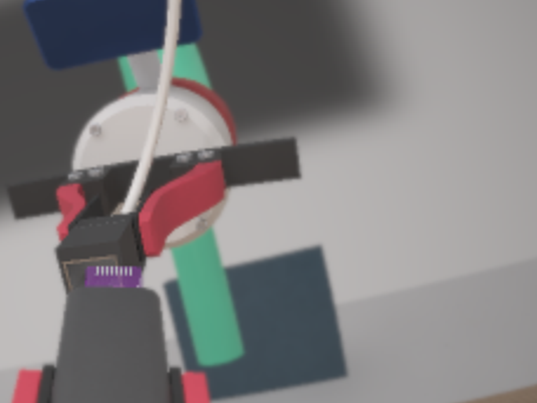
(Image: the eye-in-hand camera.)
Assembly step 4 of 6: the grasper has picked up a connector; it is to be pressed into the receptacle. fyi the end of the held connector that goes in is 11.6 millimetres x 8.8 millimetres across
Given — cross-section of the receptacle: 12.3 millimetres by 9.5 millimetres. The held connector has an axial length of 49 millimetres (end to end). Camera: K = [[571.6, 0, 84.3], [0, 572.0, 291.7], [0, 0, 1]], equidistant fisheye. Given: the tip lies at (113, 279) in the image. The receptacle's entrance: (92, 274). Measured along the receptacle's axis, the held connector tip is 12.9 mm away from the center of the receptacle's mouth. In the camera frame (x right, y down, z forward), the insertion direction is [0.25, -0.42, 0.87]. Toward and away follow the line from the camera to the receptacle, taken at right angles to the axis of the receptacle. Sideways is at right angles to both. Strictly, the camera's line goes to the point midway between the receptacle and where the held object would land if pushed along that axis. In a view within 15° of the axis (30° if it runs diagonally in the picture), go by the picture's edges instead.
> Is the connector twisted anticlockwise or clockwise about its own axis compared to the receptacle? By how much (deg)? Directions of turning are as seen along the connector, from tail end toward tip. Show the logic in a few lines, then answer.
Across its tip, its midline runs from (86, 279) to (140, 280)
Matched to the receptacle, that would run from (87, 284) to (140, 274)
So it's rolled about 14° clockwise
Answer: Clockwise, 14°
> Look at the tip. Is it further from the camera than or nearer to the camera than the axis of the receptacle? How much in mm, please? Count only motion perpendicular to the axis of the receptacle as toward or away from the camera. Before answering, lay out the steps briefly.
Tip at (113, 279), receptacle at (92, 274)
Gap along the axis ≈ 12.9 mm
Pushed straight in, it lands at (125, 257)
Its miss has a component of 30.9 px nearer to the camera
Scale that way ≈ 3.77 px/mm
Offset = 30.9 / 3.77 = 8.2 mm
Answer: Nearer, 8.2 mm
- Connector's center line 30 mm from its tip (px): (112, 363)
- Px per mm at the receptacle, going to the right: 4.1
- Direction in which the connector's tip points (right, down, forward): [0.05, -0.50, 0.86]
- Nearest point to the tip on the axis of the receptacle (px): (78, 297)
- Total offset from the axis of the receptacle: 9.4 mm
